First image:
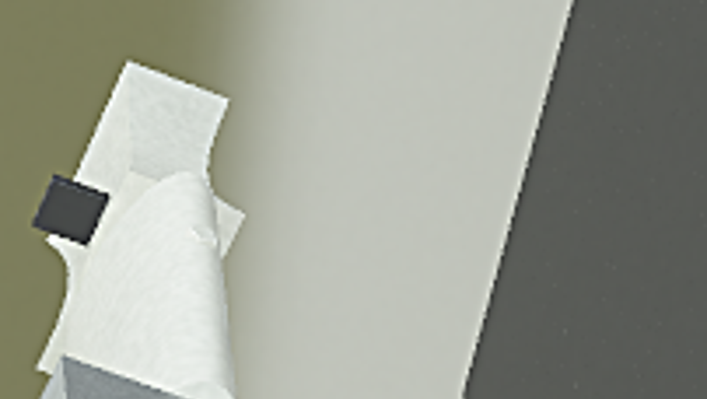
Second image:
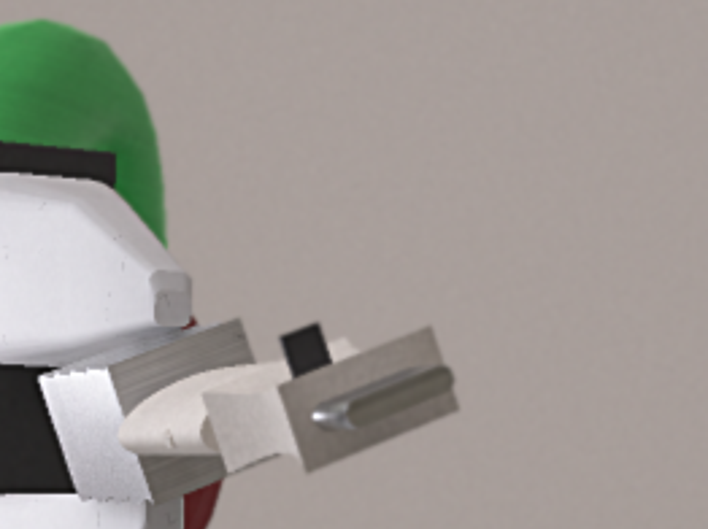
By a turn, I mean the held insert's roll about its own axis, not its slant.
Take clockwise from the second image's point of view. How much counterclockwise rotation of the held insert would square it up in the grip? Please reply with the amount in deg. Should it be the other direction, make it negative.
-23
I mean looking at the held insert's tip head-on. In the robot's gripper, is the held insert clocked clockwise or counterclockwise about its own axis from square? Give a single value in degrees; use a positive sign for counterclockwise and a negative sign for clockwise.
23
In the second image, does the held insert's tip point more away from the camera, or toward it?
Toward
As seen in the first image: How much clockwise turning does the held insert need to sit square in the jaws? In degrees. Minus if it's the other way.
-23
